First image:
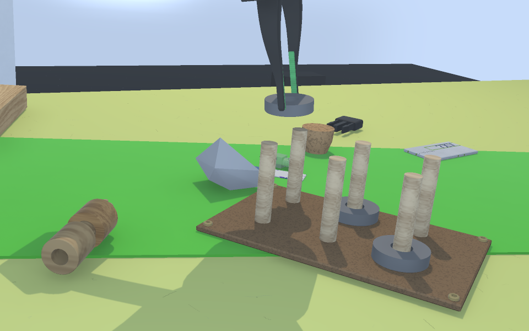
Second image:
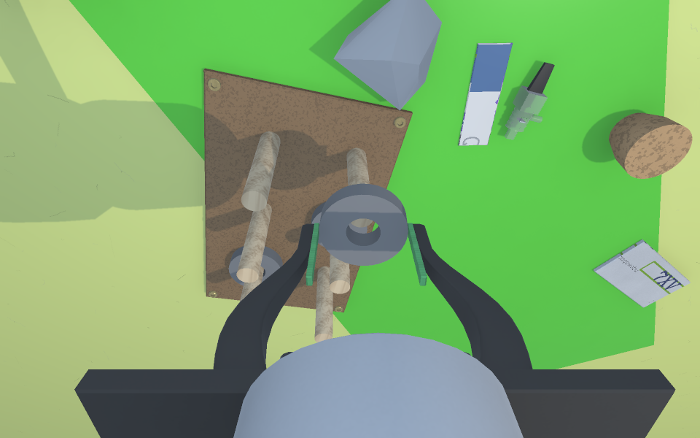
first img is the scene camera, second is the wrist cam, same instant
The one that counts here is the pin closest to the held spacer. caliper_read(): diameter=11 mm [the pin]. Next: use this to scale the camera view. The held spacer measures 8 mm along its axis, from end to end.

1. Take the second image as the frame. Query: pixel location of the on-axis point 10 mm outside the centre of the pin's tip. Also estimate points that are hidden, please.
(362, 232)
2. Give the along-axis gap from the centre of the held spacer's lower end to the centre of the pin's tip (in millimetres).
13 mm
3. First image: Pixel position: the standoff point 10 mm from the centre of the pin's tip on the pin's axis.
(301, 115)
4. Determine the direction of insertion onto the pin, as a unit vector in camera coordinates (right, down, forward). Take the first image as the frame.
[-0.08, 0.95, 0.31]
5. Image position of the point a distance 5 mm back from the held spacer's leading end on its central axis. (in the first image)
(289, 103)
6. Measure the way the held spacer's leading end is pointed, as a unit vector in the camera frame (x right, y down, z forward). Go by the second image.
[0.04, -0.58, 0.81]
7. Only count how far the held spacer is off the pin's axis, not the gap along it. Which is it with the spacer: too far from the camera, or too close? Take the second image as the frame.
Too close to the camera, 9 mm.
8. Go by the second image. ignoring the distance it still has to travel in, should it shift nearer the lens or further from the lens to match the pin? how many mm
further from the lens, 9 mm
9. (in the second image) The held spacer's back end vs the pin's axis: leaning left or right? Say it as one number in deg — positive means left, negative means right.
+3.5
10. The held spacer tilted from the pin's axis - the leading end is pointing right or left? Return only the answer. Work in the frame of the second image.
Right
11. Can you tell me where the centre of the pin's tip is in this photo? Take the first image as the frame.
(300, 129)
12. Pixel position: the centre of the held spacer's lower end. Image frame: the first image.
(289, 110)
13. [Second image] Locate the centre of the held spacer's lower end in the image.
(363, 220)
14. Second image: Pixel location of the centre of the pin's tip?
(361, 218)
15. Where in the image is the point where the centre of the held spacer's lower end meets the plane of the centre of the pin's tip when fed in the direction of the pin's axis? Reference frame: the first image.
(287, 127)
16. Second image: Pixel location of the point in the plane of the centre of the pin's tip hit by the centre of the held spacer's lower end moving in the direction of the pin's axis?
(361, 201)
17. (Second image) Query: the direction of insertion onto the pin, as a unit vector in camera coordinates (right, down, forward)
[-0.03, -0.63, 0.77]
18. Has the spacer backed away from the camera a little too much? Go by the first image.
Yes
